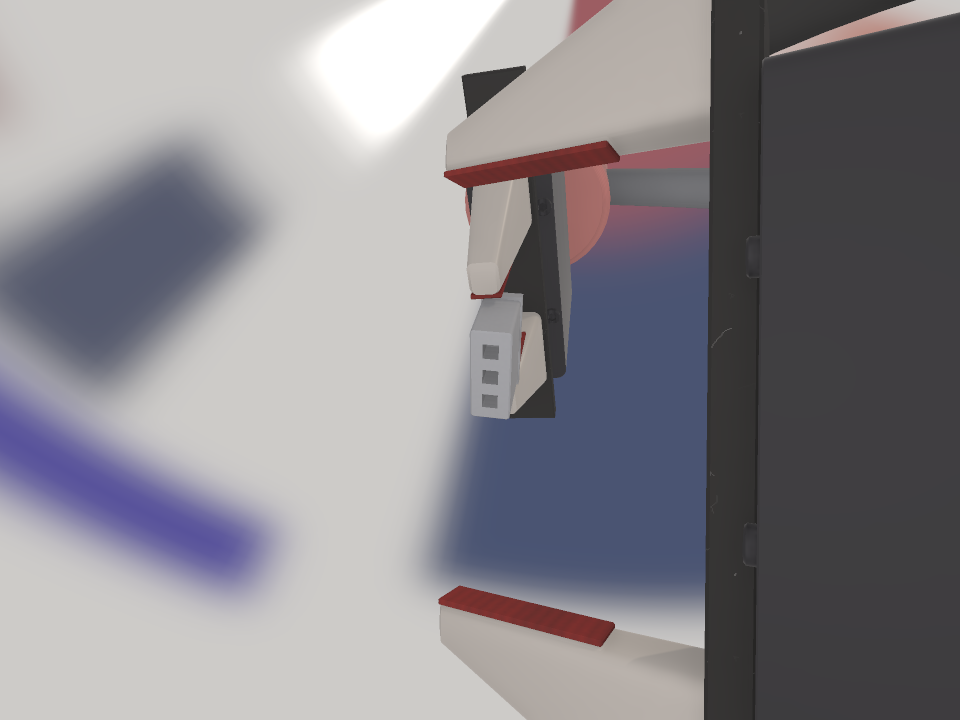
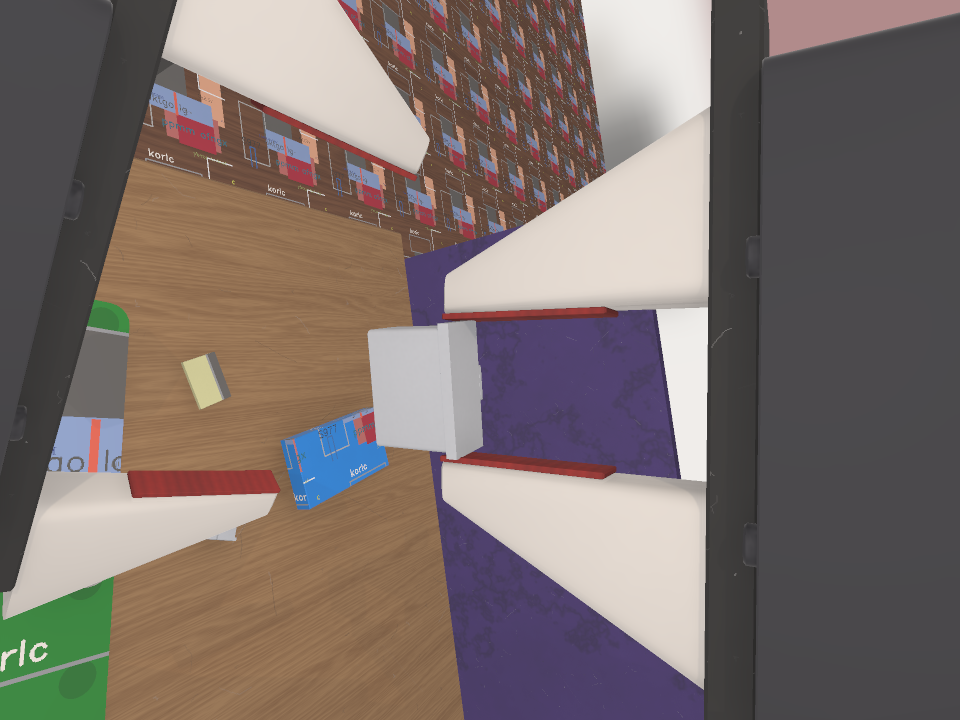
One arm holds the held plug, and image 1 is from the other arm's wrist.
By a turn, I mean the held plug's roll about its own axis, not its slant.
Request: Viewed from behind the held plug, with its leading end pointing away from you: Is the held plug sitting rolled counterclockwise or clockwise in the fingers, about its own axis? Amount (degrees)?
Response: 8 degrees counterclockwise
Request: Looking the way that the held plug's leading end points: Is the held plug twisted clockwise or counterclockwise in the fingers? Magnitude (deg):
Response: 8 degrees counterclockwise
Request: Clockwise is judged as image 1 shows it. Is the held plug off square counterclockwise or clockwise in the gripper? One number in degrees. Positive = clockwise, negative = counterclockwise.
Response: 8
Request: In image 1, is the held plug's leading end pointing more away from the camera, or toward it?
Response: toward
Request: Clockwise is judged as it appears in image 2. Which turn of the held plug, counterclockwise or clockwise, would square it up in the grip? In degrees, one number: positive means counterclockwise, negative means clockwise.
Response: -8
